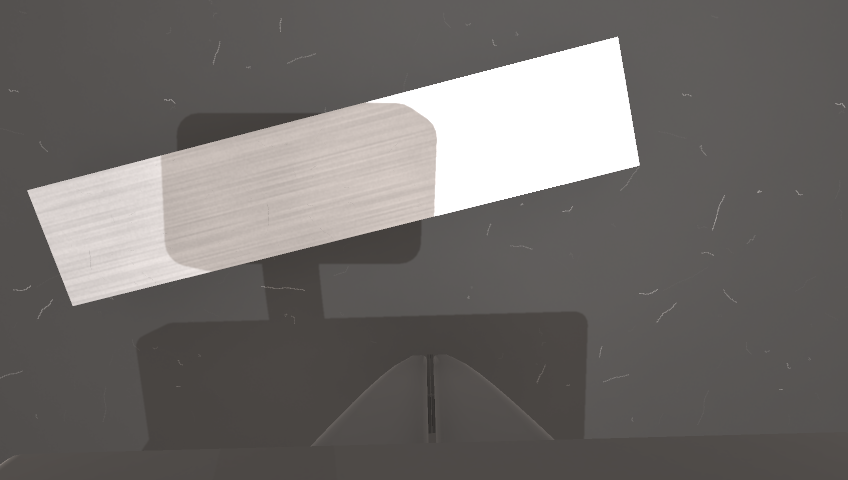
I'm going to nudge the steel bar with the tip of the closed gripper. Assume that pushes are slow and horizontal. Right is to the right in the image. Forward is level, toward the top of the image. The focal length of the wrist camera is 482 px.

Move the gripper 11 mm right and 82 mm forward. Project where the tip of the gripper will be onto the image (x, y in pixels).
(467, 114)

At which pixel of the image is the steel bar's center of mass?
(338, 176)

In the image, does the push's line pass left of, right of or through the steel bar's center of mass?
Right of it

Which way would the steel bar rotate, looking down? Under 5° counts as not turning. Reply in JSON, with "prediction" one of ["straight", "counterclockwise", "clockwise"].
{"prediction": "counterclockwise"}

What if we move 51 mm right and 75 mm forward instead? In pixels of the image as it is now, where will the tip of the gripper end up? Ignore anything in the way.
(600, 139)

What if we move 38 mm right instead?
(545, 370)
